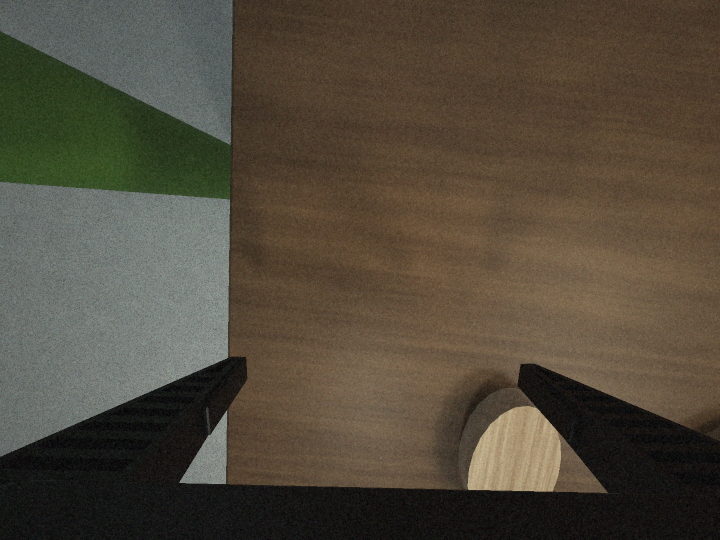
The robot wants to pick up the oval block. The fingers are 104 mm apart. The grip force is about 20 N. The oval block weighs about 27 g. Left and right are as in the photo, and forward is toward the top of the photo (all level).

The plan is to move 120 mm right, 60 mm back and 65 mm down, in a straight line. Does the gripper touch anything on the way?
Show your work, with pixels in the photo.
Path of the gripper's tip: [382, 371] to [559, 400]
Height above the table: 42 mm to -23 mm
After 97 mm, a finger hits the table at [614, 388].
Answer: Yes.

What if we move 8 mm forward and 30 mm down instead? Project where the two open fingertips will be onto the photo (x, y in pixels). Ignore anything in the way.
[269, 318] and [486, 323]

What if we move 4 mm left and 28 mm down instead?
[262, 336] and [479, 341]

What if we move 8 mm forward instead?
[245, 348] and [520, 355]
